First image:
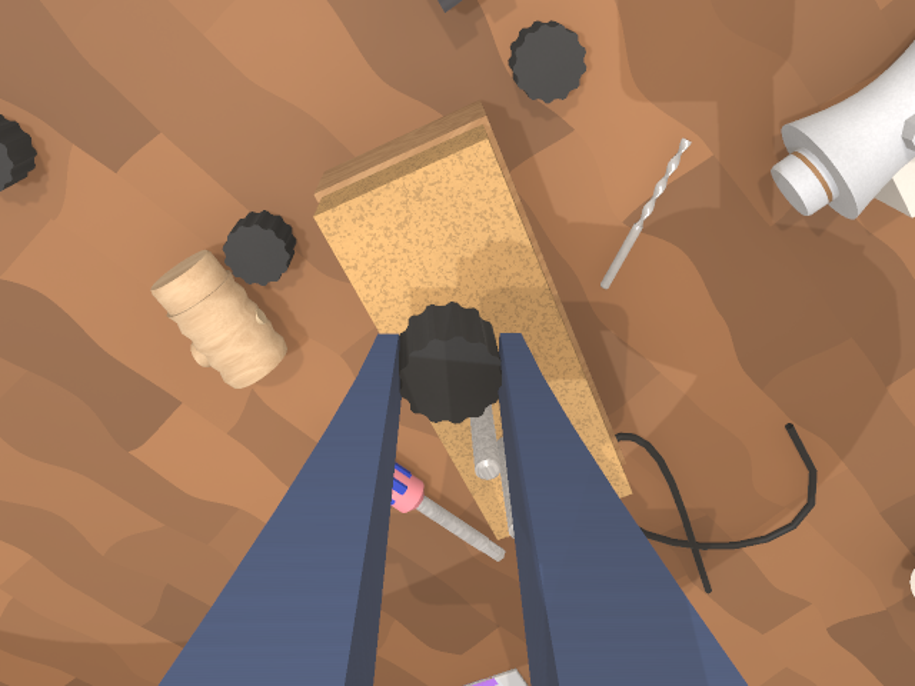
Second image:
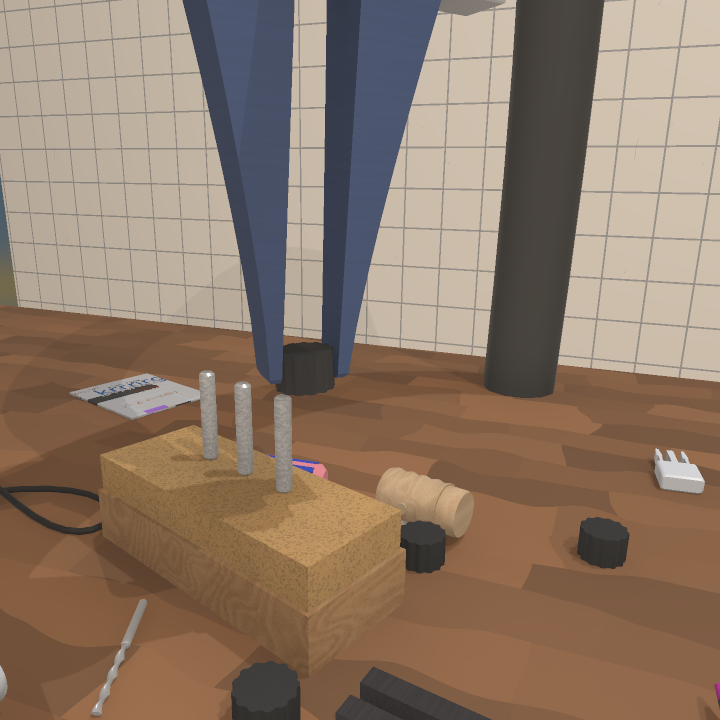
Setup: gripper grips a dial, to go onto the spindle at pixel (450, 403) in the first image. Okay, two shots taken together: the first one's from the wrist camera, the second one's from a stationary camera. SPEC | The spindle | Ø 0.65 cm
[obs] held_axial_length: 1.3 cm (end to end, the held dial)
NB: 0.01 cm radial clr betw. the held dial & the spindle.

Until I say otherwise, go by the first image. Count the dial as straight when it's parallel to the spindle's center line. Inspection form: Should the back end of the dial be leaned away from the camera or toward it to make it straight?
The back end should be leaned 2° toward the camera.
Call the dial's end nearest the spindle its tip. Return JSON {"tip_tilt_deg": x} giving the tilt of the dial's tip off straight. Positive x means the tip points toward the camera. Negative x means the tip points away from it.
{"tip_tilt_deg": 2}
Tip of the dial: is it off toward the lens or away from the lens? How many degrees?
Toward the lens, 2°
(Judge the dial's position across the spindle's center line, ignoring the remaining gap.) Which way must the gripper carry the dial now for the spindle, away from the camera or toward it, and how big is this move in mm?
Away from the camera, 21 mm.
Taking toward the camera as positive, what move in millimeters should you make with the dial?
-21 mm
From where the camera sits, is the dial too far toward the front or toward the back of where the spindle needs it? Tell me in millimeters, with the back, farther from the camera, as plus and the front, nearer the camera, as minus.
-21 mm
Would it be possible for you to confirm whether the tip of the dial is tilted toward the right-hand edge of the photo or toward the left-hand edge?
It is tilted toward the left-hand edge.
